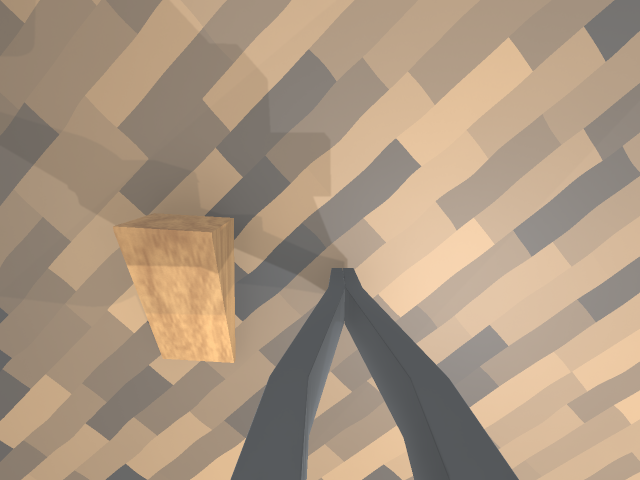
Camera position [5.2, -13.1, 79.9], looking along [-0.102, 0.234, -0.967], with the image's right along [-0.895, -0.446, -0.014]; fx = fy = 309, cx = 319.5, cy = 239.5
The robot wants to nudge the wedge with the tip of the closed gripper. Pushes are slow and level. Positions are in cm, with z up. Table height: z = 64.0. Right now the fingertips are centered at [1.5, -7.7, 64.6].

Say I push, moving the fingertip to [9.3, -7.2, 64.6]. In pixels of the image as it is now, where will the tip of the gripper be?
[201, 229]

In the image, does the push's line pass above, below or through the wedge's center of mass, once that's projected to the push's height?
Above it

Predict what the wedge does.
It slides, and turns counterclockwise by about 25° (seen from above).

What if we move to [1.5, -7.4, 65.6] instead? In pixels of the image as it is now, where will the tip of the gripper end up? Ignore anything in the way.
[339, 298]
